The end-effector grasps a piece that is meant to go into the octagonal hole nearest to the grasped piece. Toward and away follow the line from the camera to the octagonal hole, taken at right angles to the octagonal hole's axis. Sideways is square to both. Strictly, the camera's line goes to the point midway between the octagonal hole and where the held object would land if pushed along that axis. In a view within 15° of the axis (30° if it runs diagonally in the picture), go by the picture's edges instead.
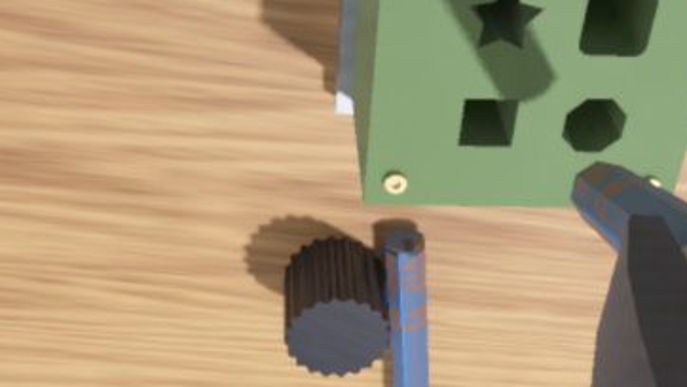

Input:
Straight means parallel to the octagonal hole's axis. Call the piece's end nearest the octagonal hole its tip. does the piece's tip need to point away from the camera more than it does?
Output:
no
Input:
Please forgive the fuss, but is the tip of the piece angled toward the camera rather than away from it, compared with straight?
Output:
No
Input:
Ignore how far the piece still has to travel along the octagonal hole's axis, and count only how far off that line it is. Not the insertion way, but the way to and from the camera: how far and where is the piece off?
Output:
3 mm too close to the camera
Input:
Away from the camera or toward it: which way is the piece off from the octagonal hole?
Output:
toward
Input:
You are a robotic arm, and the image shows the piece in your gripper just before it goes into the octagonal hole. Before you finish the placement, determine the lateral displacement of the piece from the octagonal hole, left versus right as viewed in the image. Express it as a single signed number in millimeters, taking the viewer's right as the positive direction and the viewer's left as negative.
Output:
-4 mm
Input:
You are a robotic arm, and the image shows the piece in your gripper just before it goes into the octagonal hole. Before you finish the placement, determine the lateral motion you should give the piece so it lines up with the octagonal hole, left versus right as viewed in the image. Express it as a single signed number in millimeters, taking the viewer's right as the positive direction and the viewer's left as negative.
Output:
+4 mm
